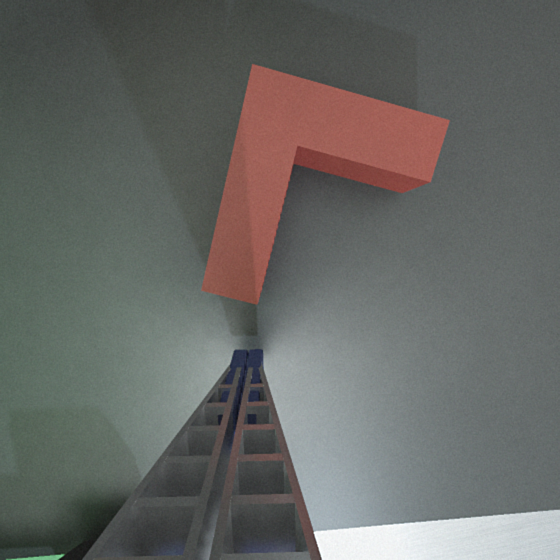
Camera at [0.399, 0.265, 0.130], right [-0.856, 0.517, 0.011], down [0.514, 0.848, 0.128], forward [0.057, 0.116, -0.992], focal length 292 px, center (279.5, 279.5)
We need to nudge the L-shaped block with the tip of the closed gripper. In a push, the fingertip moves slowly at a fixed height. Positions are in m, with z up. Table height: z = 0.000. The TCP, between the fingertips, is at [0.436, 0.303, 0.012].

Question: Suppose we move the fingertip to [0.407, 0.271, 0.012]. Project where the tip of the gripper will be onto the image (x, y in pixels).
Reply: [267, 263]

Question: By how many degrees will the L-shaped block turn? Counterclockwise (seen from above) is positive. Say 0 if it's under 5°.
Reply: 0
